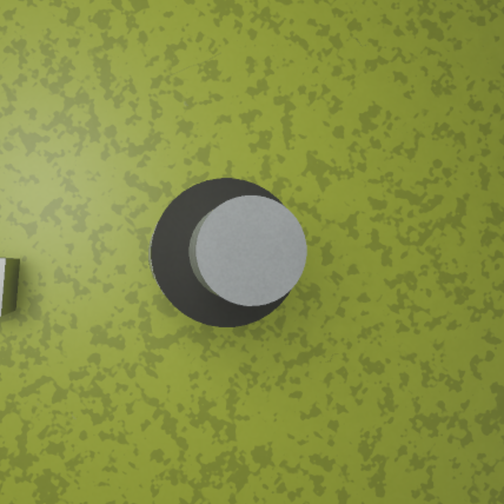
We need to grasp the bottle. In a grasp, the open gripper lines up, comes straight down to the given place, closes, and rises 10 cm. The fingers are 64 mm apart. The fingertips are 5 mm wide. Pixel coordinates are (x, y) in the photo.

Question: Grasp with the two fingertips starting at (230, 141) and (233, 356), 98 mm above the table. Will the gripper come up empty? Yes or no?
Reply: No
